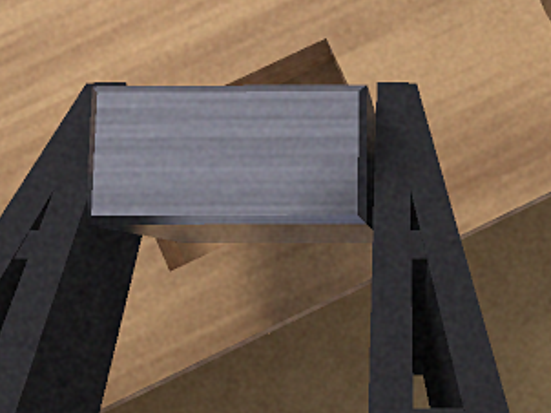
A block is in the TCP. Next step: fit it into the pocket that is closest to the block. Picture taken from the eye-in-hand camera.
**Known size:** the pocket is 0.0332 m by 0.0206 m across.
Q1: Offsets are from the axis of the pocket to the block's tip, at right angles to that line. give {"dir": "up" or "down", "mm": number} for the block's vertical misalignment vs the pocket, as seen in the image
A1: {"dir": "down", "mm": 7}
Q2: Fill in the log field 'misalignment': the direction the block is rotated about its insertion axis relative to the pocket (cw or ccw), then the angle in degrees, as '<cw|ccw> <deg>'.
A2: cw 26
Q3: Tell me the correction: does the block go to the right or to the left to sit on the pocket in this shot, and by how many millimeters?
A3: To the left, 7 millimeters
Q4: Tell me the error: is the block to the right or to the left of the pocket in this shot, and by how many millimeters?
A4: To the right, 7 millimeters
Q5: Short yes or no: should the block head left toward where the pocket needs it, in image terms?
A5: Yes
